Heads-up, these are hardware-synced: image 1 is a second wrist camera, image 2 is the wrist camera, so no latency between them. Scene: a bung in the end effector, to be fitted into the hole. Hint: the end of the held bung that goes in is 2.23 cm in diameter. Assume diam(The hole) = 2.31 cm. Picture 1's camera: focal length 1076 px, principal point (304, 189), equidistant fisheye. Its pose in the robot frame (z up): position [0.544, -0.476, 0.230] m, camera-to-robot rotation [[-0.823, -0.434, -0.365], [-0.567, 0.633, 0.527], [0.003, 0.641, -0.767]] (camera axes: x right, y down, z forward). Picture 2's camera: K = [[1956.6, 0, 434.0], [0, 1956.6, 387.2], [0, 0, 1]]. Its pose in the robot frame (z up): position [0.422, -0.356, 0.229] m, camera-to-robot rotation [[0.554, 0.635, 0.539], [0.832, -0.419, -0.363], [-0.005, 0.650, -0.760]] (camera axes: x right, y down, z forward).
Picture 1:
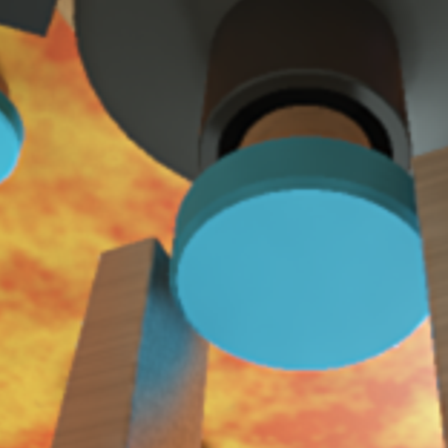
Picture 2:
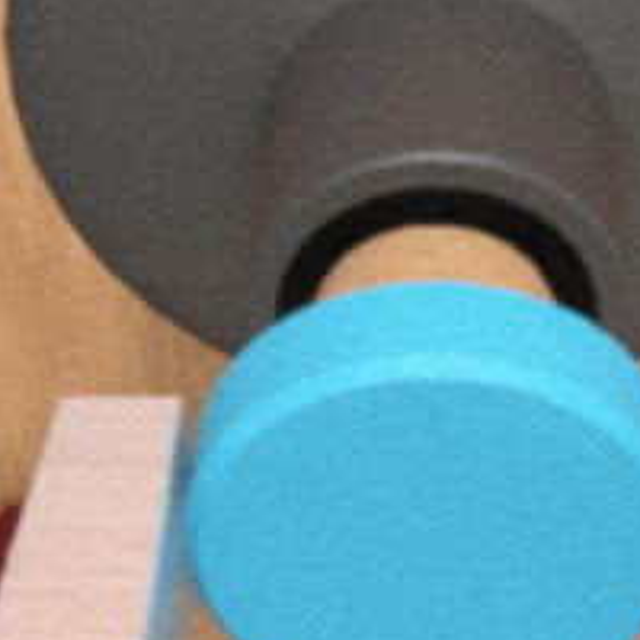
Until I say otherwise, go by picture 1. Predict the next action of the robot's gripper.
It's lined up and straight, so push it straight in.
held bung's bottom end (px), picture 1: (305, 159)
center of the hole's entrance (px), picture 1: (304, 160)
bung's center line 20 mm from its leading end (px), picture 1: (305, 267)
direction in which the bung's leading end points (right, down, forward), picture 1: [0.00, -0.65, 0.76]
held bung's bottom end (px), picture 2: (434, 324)
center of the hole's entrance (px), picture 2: (436, 320)
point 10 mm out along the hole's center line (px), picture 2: (436, 413)
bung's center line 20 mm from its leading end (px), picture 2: (434, 521)
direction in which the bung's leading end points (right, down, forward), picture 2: [0.00, -0.65, 0.76]
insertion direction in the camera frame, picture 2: [0.00, -0.65, 0.76]
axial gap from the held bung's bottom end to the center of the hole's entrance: 0 mm
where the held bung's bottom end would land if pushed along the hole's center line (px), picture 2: (434, 322)
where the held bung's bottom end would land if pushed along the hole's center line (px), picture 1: (305, 158)
